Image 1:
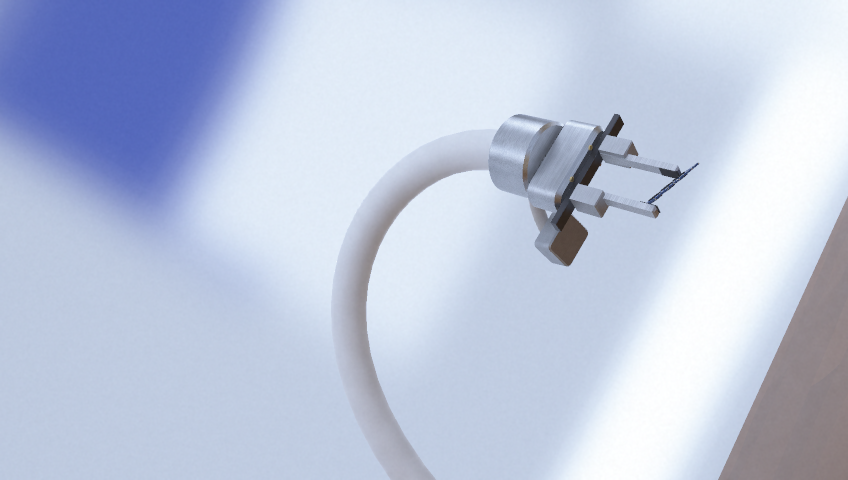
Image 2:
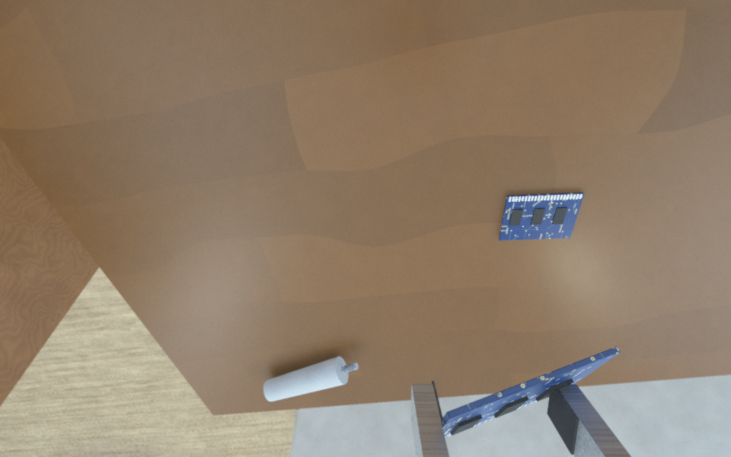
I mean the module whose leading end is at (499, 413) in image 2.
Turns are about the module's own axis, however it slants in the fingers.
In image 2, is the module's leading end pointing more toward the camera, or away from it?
Away
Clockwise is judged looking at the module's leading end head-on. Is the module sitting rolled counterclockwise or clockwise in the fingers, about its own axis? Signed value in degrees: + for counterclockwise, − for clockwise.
-20
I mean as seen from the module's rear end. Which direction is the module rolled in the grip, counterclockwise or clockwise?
Counterclockwise
